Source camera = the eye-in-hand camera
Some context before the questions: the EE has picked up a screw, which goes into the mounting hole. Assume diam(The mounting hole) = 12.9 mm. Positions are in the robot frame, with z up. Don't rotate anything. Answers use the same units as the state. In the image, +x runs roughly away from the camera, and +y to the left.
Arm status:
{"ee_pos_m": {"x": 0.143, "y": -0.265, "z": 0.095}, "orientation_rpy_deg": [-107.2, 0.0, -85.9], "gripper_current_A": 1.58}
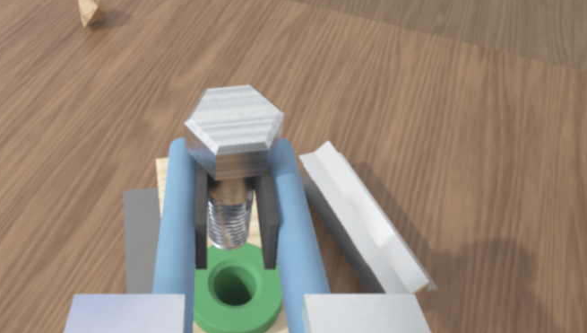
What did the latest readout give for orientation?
[-107.2, 0.0, -85.9]
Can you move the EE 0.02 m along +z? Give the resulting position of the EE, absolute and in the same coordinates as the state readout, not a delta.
{"x": 0.143, "y": -0.265, "z": 0.115}
